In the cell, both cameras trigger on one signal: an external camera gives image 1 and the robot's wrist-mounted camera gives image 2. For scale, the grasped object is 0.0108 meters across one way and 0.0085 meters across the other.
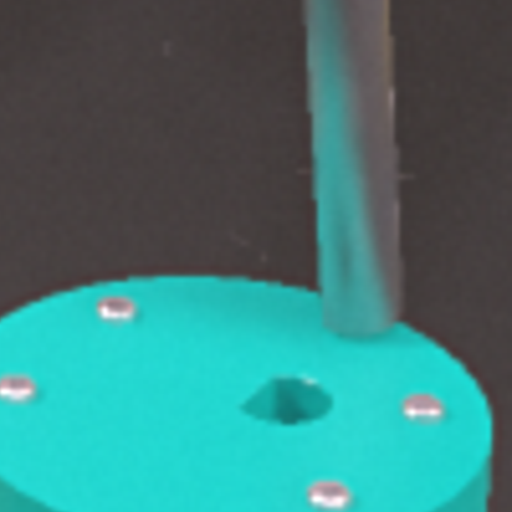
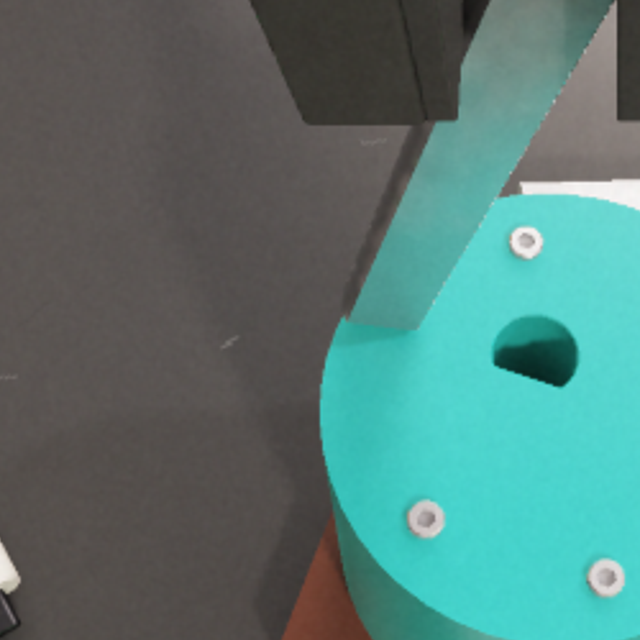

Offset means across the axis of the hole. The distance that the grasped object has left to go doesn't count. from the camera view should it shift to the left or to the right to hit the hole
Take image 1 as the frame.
to the left
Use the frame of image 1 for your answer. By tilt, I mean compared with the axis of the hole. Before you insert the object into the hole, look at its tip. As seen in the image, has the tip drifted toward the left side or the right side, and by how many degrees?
The right side, 5 degrees
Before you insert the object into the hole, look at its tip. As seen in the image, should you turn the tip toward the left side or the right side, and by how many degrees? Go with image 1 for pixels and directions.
The left side, 5 degrees
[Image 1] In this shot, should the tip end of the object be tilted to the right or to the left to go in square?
It should be tilted to the left.
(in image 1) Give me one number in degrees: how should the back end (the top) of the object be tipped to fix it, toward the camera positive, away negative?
-10°
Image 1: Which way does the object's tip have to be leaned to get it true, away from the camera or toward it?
Toward
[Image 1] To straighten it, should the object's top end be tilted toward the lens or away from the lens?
Away from the lens, 10 degrees.
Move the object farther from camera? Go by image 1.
No
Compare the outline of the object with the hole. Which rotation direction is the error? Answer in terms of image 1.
Counterclockwise
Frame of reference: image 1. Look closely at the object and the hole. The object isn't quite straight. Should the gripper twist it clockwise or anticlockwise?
clockwise
